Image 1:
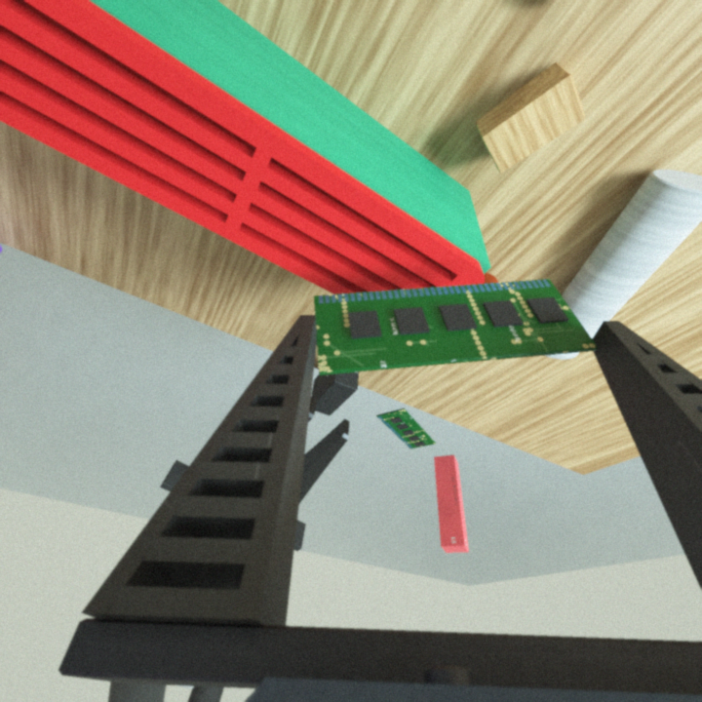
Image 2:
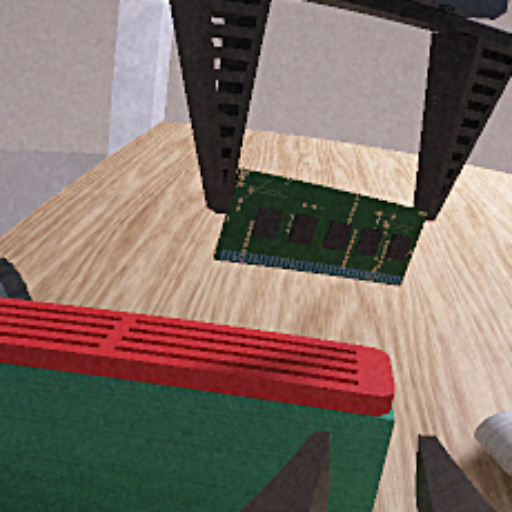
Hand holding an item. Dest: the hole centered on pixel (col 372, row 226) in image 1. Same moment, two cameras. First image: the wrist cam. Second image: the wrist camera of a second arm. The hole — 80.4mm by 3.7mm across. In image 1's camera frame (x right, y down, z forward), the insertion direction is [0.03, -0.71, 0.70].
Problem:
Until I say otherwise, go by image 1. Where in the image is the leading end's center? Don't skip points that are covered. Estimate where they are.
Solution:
(433, 288)

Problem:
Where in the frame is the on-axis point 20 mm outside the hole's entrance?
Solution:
(373, 256)

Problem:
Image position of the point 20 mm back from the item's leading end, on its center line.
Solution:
(451, 333)

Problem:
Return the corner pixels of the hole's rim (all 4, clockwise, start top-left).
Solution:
(271, 157), (458, 275), (451, 281), (266, 167)

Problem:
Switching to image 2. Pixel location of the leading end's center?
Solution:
(315, 272)

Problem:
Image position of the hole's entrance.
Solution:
(244, 336)

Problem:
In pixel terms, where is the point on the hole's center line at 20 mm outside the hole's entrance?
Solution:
(250, 282)

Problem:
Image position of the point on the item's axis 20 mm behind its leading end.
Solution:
(333, 219)

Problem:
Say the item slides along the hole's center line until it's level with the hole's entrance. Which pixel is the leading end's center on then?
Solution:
(304, 340)

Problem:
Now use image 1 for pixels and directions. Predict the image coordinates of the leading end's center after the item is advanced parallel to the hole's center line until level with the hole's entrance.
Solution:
(424, 247)

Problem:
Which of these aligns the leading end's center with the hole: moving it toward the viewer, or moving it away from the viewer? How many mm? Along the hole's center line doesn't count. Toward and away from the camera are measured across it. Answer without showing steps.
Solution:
12.1 mm toward

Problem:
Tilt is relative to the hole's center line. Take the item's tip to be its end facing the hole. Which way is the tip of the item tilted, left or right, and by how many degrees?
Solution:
Left, 7 degrees

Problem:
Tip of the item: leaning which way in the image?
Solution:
Left

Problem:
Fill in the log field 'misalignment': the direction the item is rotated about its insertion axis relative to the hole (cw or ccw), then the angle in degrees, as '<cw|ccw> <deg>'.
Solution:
ccw 32

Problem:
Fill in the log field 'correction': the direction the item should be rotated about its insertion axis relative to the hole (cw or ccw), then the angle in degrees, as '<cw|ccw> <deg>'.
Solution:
cw 32

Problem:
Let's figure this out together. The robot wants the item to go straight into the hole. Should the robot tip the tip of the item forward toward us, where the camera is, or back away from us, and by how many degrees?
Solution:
Back away from us, 6 degrees.

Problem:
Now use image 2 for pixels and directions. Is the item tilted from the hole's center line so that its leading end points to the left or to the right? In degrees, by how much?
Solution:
9° left

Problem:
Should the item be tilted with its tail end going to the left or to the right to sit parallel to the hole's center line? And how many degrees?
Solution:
9° left
